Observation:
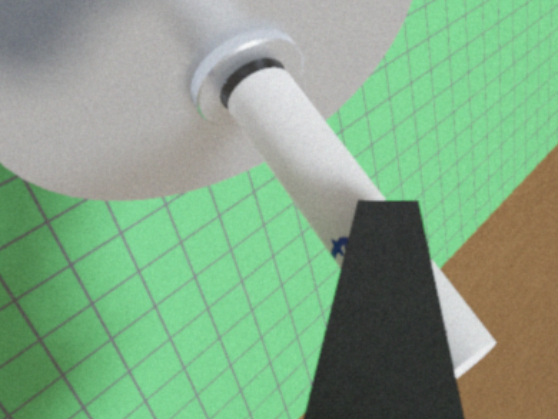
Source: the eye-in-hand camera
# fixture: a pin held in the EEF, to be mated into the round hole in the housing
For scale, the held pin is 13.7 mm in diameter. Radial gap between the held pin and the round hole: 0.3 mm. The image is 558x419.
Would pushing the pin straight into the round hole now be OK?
Yes. It's lined up and straight, so slide it straight in.
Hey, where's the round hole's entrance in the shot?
[253, 85]
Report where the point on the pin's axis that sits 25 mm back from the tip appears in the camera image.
[328, 185]
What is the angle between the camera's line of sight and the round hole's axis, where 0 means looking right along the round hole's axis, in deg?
54 degrees
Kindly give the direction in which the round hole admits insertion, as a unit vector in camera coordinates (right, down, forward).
[-0.60, -0.72, 0.35]
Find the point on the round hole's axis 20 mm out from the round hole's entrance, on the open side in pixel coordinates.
[306, 156]
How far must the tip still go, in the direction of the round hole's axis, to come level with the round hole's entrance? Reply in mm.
3 mm
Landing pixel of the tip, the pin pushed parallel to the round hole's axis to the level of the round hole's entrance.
[253, 85]
